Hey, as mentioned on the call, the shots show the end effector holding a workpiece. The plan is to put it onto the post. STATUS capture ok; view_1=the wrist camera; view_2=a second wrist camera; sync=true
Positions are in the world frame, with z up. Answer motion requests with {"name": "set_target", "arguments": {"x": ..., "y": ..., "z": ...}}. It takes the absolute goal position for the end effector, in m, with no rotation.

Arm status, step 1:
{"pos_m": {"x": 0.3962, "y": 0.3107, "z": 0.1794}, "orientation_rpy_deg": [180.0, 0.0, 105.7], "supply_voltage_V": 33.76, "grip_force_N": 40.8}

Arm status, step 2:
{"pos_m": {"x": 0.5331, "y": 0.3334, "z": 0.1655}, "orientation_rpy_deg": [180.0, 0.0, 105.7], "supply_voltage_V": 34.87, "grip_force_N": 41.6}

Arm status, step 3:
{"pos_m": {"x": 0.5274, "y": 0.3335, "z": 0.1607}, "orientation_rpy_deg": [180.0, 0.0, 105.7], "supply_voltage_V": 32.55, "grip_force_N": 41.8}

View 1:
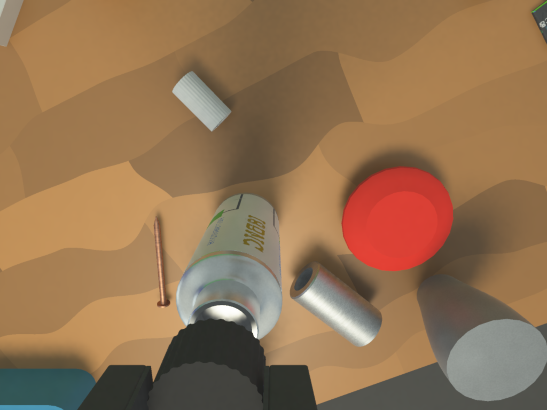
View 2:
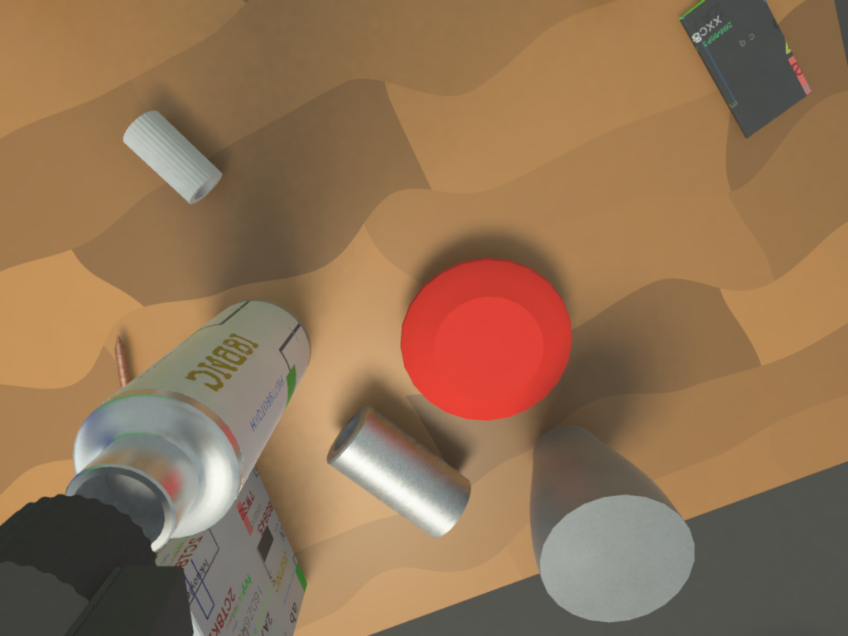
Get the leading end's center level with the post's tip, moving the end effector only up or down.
{"name": "set_target", "arguments": {"x": 0.5274, "y": 0.3335, "z": 0.1476}}
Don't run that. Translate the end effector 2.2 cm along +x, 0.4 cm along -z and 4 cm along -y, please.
{"name": "set_target", "arguments": {"x": 0.5494, "y": 0.2935, "z": 0.1567}}
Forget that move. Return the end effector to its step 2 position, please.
{"name": "set_target", "arguments": {"x": 0.5331, "y": 0.3334, "z": 0.1655}}
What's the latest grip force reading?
41.8 N
